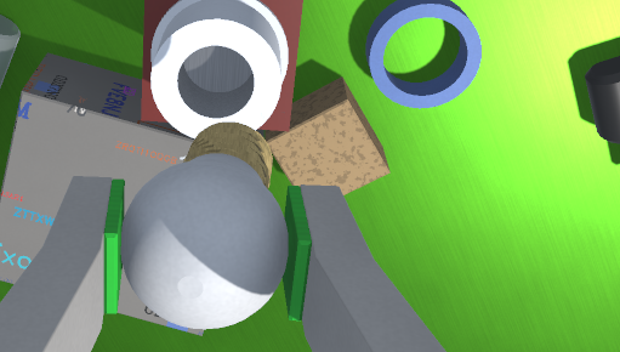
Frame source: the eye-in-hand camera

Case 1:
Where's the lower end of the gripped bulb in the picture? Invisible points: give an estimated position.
x=230, y=159

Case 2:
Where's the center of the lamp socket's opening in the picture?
x=215, y=82

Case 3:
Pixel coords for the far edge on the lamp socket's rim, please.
x=212, y=117

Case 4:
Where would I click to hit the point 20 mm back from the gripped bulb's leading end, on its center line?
x=216, y=204

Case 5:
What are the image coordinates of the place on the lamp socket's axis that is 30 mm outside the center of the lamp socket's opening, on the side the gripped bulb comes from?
x=208, y=134

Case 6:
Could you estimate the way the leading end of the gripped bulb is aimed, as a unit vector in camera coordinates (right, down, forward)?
[0.18, -0.40, 0.90]

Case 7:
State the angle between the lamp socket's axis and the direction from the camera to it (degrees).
21 degrees

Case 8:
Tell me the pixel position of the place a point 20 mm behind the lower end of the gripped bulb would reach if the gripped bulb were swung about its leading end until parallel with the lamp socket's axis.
x=226, y=207

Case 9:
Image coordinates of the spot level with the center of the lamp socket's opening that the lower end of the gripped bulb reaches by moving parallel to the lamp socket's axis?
x=235, y=91

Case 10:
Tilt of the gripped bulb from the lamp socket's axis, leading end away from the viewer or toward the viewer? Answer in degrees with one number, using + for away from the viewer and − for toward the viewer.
1

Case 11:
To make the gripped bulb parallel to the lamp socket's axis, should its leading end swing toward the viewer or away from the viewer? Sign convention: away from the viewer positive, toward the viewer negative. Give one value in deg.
-1

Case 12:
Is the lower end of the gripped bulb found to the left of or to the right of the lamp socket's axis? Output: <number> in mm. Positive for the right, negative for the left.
5

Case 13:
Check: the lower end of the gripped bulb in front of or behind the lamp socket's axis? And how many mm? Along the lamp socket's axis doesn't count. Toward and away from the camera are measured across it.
Behind, 2 mm

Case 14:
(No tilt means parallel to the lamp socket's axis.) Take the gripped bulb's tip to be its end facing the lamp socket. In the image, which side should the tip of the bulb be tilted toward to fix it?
Left

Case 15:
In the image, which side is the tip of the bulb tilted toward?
Right
